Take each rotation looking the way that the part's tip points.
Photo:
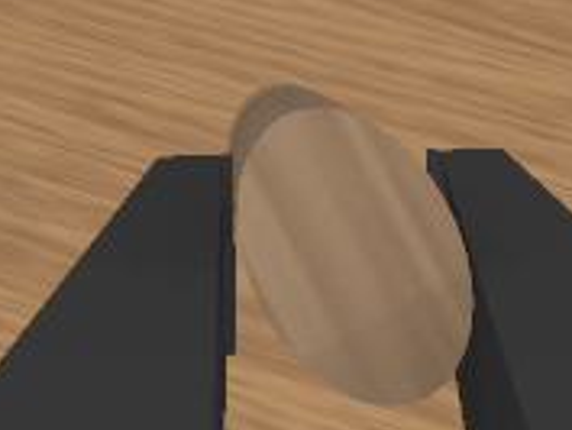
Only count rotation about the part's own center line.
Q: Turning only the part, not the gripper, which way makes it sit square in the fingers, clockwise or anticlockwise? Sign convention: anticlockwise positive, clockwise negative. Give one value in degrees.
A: -27
